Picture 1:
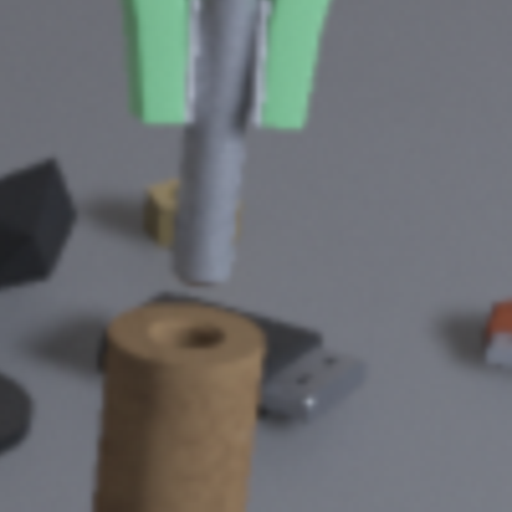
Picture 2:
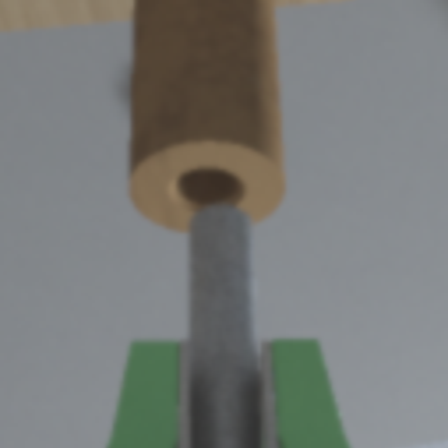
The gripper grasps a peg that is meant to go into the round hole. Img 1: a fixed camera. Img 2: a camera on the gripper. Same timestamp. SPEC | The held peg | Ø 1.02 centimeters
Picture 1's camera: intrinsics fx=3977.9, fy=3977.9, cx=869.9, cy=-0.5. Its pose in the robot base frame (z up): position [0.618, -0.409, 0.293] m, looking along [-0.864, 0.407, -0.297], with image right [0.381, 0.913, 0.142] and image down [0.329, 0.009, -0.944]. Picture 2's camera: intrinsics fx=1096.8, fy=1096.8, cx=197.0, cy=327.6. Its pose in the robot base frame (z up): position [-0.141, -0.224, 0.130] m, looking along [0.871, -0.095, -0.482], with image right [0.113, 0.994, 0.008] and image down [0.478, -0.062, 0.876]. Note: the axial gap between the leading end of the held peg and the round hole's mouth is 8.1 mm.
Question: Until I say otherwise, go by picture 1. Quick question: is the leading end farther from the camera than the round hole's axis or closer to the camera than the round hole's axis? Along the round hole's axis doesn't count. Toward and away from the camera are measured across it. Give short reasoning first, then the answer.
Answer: Picture 1: leading end at (199, 280), round hole at (186, 334)
Picture 2: leading end at (220, 215), round hole at (206, 191)
Let g be the gap along the axis, d the offset away from picture 1's camera, and s the offset to the right in picture 1
s ≈ 1.3 mm
In picture 1 it looks 9.3 mm out along the axis: 0.92 g + 0.39 d = 9.3
In picture 2 it looks 3.9 mm out along the axis: 0.81 g - 0.58 d + 0.1 s = 3.9
Solving: g = 8.1 mm, d = 4.8 mm
Final answer: Farther
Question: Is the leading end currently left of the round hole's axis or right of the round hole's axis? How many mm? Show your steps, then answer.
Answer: Leading end at (199, 280), round hole at (186, 334)
Gap along the axis ≈ 8.1 mm
Pushed straight in, it lands at (195, 323)
Its miss has a component of 7.4 px right
Scale that way ≈ 5.93 px/mm
Offset = 7.4 / 5.93 = 1.2 mm
Final answer: Right, 1.2 mm
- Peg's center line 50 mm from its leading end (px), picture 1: (226, 3)
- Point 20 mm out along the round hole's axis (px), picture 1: (197, 225)
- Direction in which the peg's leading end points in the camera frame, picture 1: [-0.14, 0.94, 0.30]
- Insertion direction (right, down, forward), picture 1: [-0.14, 0.94, 0.30]
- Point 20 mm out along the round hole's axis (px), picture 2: (208, 294)
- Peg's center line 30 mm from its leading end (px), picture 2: (224, 384)
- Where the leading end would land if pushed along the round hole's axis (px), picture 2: (219, 174)
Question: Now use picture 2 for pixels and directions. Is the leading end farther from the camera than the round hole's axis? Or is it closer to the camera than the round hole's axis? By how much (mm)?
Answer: Closer, 4.5 mm
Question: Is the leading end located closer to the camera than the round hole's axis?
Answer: Yes
